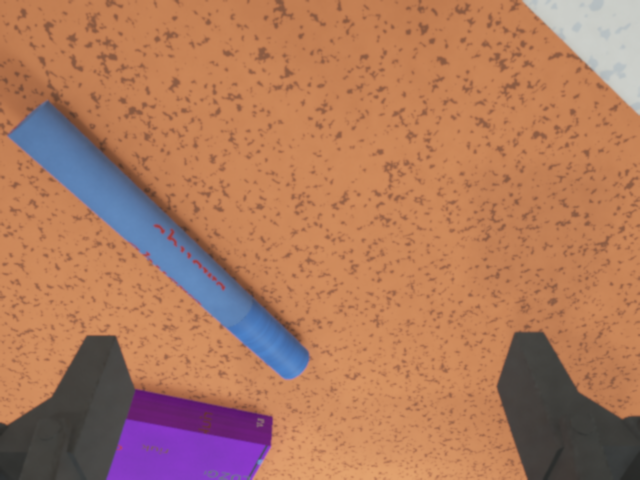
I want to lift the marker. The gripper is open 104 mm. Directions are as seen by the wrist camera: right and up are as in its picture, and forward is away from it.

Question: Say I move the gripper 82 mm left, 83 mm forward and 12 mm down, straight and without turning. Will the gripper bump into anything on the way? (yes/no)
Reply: yes

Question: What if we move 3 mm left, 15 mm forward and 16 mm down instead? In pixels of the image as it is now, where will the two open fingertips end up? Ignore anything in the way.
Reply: (134, 404) and (478, 401)

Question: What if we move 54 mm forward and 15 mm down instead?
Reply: (178, 369) and (455, 367)

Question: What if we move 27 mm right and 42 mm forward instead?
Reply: (244, 336) and (538, 334)

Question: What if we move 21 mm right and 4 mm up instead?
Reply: (201, 347) and (579, 344)
